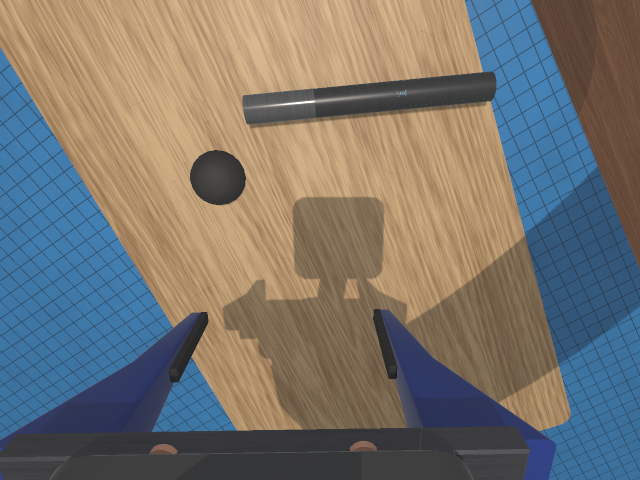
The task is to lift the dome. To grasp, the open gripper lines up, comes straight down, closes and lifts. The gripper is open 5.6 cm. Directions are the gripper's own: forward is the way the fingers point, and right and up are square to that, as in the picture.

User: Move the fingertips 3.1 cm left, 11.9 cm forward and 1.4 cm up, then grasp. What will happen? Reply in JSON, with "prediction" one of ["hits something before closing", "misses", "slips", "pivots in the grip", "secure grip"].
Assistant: {"prediction": "hits something before closing"}

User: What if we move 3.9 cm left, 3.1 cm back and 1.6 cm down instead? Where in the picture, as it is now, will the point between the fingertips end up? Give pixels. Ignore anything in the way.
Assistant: (145, 426)

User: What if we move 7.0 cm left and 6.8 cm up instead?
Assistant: (35, 108)
